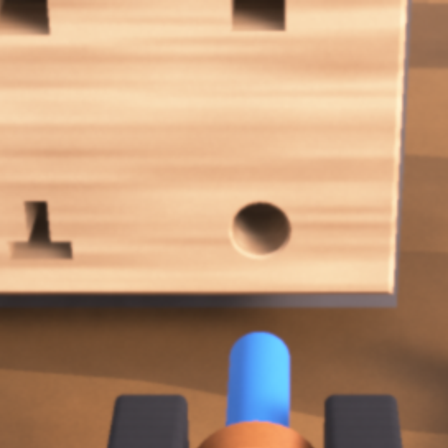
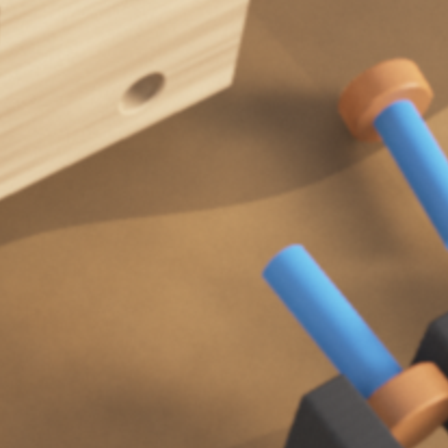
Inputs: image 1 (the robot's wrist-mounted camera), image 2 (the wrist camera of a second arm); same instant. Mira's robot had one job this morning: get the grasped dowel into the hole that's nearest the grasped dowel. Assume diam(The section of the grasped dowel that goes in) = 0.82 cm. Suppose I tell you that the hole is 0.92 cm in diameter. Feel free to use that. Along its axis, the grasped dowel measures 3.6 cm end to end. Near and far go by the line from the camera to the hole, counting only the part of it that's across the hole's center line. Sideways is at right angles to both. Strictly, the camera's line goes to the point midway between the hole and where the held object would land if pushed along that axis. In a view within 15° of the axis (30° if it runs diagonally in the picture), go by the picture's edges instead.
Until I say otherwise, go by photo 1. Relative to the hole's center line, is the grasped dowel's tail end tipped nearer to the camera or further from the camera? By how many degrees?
nearer, 0.4°
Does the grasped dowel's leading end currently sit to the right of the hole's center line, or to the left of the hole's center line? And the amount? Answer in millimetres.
right, 0.4 mm
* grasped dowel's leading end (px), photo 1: (259, 358)
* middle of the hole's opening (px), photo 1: (259, 230)
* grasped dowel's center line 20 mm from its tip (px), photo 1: (257, 435)
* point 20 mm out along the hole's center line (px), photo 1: (258, 287)
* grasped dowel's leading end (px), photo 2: (282, 262)
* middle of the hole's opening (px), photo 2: (142, 93)
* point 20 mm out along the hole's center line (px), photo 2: (207, 173)
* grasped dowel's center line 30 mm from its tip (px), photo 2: (393, 398)
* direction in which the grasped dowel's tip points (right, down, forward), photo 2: [-0.54, -0.73, 0.42]
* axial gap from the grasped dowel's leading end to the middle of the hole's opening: 41.1 mm
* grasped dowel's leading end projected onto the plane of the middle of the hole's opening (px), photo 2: (144, 93)
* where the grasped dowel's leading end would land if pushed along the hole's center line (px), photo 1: (262, 231)
